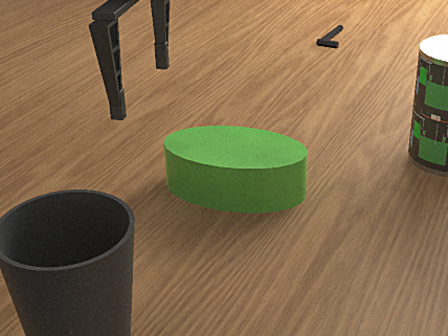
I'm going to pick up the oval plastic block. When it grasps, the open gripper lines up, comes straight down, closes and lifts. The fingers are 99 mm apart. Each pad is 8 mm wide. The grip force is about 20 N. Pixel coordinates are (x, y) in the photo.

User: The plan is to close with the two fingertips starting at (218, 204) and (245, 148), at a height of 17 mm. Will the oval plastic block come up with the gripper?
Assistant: Yes.
